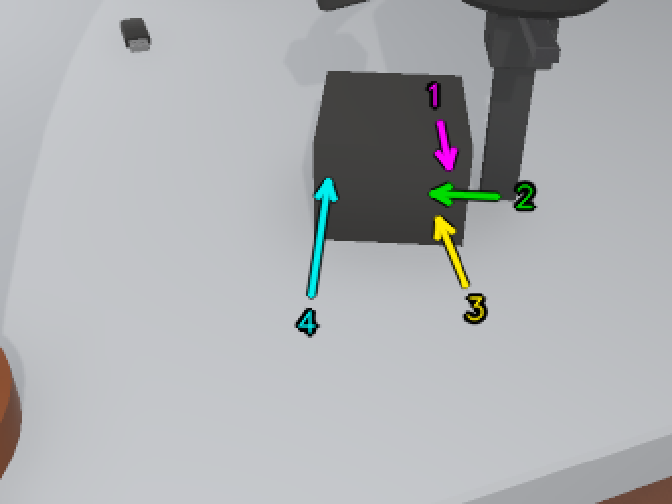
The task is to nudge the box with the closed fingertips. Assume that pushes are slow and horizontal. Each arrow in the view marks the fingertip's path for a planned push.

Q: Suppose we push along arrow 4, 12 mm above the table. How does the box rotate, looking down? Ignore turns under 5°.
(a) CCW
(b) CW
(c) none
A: b
